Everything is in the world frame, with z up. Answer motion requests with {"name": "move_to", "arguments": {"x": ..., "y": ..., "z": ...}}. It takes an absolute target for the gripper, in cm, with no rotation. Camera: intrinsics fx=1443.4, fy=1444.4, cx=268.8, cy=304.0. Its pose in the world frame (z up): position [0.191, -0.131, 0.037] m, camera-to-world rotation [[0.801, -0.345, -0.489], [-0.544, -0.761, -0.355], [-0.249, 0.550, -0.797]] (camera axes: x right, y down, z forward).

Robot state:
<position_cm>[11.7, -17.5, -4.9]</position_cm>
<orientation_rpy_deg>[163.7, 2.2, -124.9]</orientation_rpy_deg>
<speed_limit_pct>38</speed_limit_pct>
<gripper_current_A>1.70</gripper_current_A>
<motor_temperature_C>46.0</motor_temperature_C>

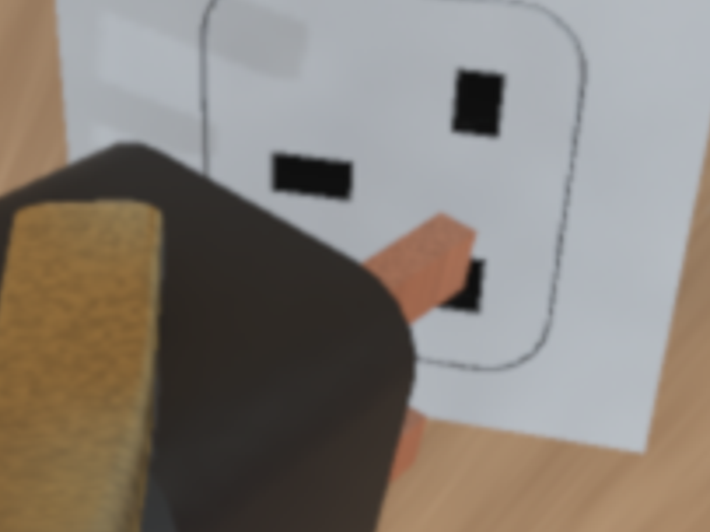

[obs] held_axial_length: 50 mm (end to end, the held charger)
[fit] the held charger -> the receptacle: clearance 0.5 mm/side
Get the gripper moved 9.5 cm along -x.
{"name": "move_to", "arguments": {"x": 2.2, "y": -17.5, "z": -4.9}}

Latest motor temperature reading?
46.0 C

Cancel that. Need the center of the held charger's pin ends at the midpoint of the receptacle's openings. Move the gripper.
{"name": "move_to", "arguments": {"x": 11.8, "y": -17.2, "z": -6.6}}
